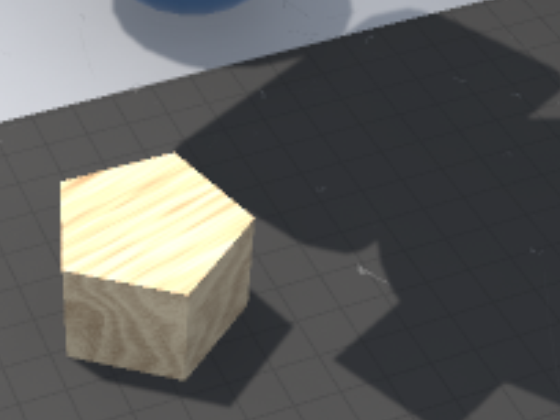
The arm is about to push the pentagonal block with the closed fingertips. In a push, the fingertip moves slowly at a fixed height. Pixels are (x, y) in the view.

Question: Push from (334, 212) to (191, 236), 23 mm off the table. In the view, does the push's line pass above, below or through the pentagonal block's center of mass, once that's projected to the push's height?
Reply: Through it

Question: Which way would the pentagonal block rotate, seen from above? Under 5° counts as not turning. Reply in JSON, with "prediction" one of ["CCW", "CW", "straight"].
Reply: {"prediction": "straight"}
